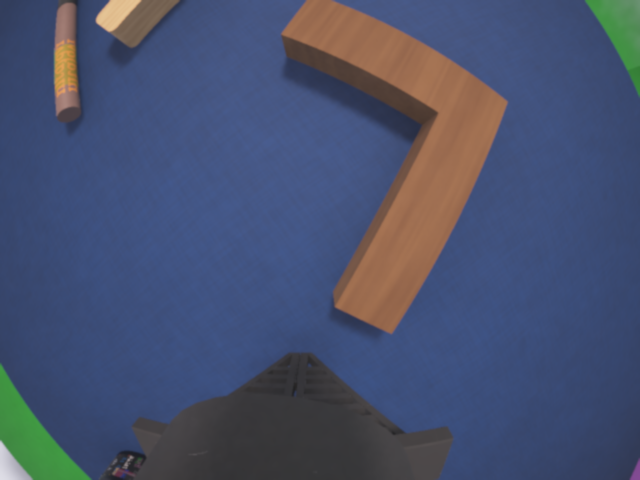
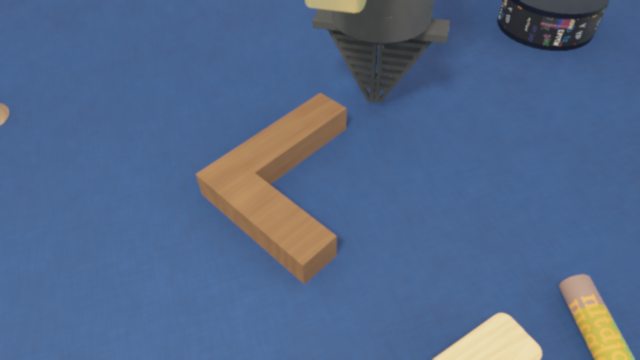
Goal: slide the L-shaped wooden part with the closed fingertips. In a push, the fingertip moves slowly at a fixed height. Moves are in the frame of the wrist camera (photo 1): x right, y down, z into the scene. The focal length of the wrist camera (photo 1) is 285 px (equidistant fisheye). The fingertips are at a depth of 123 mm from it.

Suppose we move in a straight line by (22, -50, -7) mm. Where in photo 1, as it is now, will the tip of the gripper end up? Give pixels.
(352, 247)

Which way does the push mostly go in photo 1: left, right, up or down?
up

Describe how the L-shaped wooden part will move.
It slides along with almost no turn.
